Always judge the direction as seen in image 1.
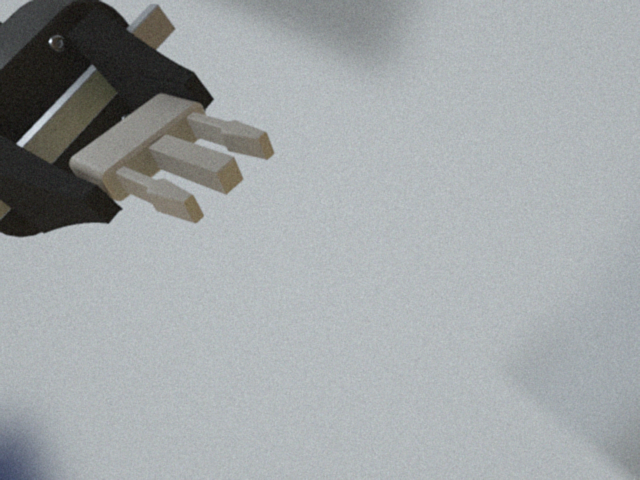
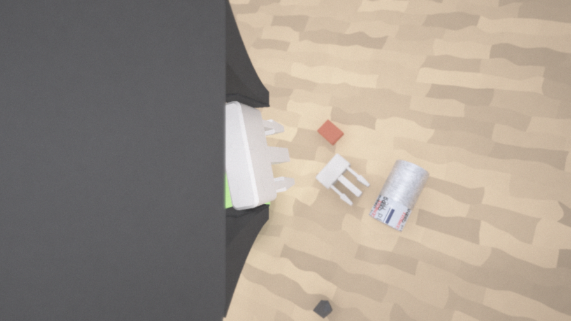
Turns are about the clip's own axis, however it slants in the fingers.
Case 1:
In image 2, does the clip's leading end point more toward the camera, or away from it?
Away

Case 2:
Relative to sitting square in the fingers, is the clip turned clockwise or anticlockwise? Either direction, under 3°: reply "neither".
Clockwise
